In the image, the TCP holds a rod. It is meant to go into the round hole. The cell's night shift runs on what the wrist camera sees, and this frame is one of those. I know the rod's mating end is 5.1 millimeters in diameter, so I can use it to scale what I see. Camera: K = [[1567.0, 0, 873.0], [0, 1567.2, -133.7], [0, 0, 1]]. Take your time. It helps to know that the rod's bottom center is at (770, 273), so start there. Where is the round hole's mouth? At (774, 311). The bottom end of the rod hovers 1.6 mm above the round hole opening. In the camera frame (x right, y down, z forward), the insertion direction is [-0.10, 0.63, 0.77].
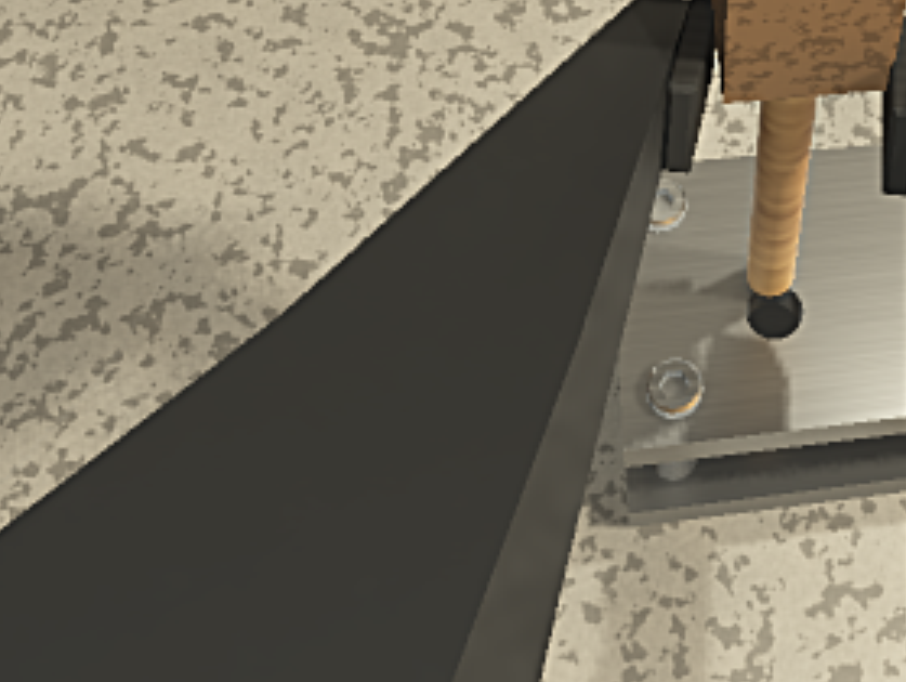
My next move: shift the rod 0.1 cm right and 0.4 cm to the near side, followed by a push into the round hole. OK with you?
Yes. It's already straight, so go ahead.
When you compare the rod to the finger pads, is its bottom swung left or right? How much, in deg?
0°
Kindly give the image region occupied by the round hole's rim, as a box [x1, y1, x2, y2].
[745, 284, 803, 339]
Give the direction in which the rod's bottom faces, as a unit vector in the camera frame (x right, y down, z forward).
[-0.10, 0.63, 0.77]
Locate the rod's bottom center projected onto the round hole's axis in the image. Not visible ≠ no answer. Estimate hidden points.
(775, 305)
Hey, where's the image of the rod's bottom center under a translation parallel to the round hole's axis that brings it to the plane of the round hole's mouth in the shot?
(769, 280)
